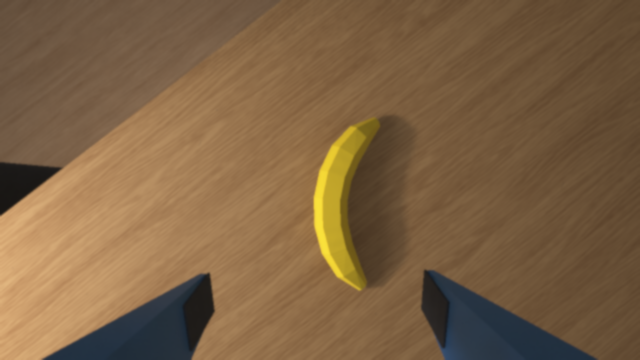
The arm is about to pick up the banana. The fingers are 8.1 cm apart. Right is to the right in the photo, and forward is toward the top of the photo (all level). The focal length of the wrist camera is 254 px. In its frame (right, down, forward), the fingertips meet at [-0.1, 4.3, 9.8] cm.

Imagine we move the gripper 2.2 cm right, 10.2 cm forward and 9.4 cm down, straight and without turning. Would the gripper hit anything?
No.

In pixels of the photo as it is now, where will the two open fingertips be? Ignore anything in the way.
[296, 110] and [401, 108]
